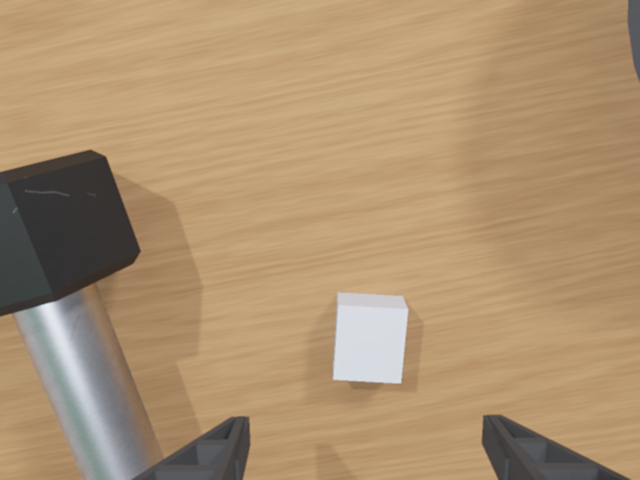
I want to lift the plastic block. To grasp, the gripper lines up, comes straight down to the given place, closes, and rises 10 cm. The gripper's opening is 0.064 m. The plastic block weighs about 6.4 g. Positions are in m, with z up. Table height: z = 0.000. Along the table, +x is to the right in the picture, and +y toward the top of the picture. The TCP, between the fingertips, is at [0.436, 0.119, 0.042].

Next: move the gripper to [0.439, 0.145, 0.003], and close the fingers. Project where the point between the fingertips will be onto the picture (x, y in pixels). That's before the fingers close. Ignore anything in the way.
[367, 295]

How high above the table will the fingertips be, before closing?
0.003 m

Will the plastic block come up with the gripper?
Yes.
